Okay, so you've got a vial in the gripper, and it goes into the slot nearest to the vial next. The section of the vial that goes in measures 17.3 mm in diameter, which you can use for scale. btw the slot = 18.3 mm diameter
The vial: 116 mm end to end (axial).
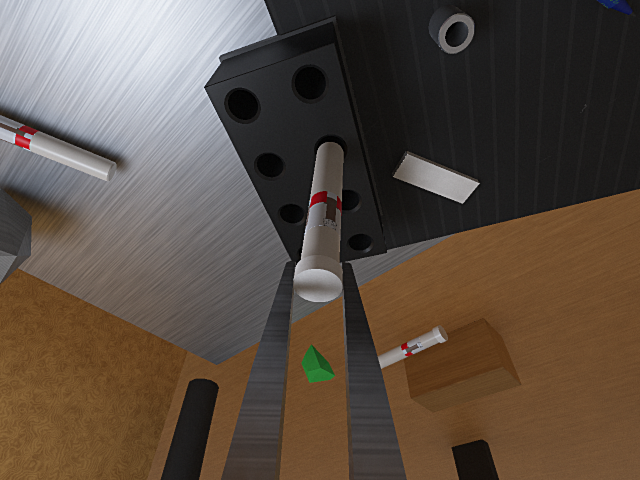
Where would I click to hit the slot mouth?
(330, 150)

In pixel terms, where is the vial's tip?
(330, 153)

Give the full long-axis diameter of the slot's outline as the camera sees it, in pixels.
28 px

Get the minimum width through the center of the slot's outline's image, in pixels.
25 px

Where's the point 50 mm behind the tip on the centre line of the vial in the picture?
(326, 196)

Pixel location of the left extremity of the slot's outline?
(316, 150)

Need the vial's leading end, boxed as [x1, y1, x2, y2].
[318, 142, 342, 164]

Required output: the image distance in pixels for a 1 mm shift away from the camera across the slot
1.4

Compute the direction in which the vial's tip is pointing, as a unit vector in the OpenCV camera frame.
[0.07, -0.67, 0.74]

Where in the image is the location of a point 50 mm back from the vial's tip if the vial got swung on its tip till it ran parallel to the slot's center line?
(331, 197)

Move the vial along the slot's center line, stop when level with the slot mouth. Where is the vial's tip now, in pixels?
(330, 151)

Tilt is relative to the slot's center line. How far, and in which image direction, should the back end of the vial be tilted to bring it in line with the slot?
3° to the right

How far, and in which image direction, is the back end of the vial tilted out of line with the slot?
3° to the left

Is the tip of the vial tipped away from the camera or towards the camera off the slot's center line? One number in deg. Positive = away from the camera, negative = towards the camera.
0
